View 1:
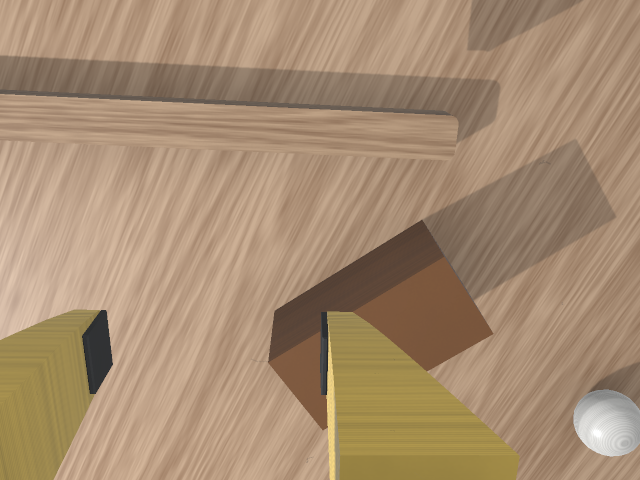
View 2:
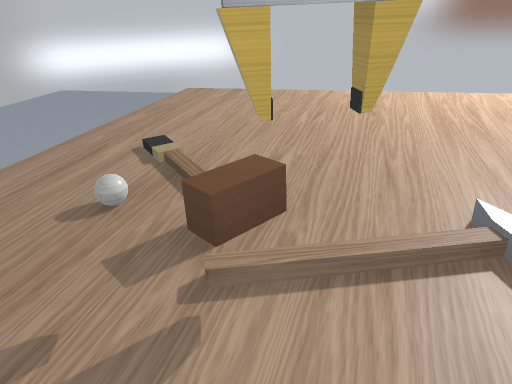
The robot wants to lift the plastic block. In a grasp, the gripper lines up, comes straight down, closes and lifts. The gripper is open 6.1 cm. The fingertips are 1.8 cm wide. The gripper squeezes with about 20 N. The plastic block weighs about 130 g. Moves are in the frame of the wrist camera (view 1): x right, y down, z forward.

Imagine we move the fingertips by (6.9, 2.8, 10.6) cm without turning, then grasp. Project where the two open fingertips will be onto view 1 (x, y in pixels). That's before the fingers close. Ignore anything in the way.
(337, 359) and (465, 360)

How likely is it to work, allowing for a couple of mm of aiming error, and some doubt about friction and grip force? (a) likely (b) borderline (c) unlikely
c
